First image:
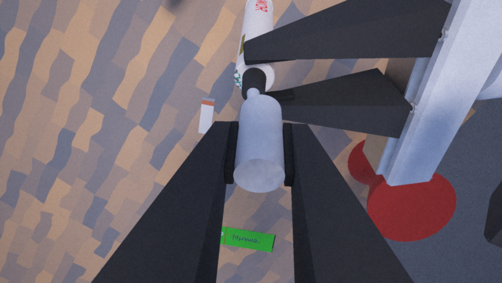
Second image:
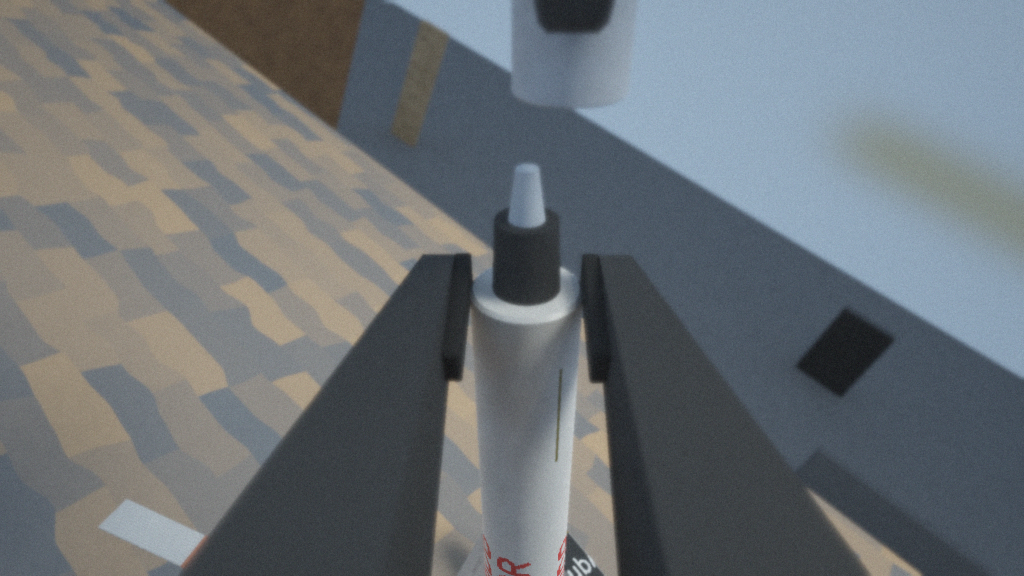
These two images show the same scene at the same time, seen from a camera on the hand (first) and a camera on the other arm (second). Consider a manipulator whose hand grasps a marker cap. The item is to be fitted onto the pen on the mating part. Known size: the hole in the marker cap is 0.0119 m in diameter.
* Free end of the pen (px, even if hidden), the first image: (252, 104)
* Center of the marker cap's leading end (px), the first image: (261, 111)
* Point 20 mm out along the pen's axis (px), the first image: (249, 139)
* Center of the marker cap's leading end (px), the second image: (569, 92)
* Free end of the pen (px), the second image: (527, 168)
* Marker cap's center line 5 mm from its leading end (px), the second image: (571, 49)
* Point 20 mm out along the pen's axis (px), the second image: (528, 9)
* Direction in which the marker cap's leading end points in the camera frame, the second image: [0.01, 0.83, 0.55]
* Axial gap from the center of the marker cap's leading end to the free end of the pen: 11.2 mm
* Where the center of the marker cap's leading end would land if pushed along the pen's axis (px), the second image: (565, 178)
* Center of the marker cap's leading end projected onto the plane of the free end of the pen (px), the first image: (261, 93)
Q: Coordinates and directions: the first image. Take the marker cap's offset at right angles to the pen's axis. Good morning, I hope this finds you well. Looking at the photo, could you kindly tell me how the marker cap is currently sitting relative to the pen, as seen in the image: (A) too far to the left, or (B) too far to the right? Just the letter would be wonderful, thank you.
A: B
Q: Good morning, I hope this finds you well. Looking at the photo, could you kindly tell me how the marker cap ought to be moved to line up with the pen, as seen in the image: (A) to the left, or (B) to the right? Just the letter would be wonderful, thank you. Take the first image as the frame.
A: A
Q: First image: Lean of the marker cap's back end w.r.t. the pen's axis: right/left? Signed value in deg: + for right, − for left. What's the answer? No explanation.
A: 0
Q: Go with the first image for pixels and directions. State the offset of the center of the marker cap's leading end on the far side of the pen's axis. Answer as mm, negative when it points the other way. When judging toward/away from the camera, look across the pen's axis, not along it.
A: -5.4
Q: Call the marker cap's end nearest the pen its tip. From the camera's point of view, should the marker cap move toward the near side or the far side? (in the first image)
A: Toward the far side.
